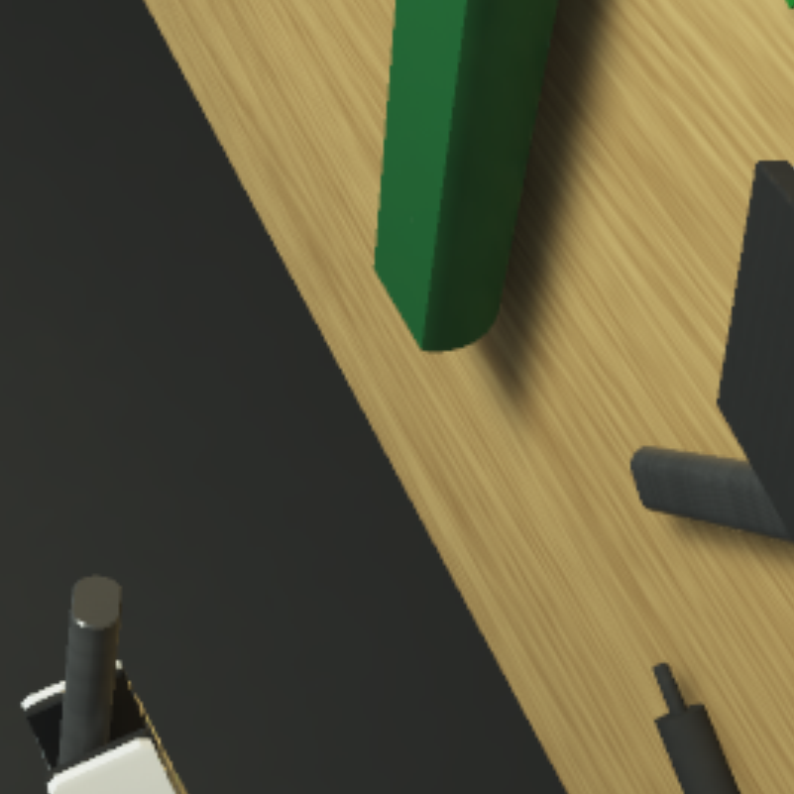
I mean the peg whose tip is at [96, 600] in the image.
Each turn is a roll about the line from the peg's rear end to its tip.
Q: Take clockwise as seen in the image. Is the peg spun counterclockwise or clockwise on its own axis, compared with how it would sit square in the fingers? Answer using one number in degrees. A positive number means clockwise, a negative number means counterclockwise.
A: 17
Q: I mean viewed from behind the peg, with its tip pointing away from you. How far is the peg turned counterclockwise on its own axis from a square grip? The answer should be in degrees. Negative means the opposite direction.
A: 17
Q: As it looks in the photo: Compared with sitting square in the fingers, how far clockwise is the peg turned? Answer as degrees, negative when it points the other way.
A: 17
